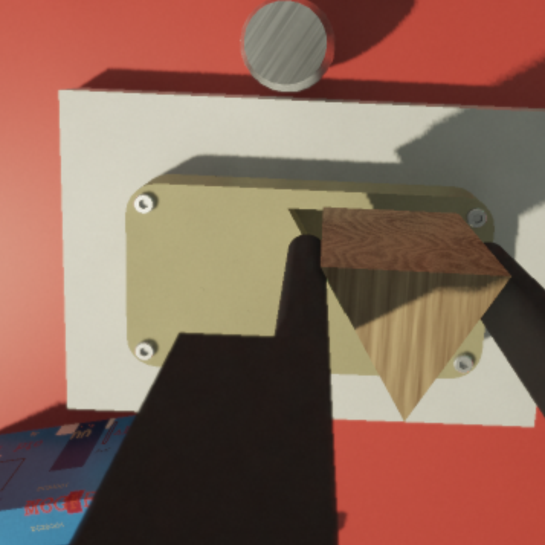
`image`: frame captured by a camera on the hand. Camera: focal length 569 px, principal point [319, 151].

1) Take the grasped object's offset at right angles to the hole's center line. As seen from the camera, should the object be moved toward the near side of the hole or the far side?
far
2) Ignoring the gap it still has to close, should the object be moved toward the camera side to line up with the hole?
No
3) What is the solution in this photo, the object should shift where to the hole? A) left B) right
A
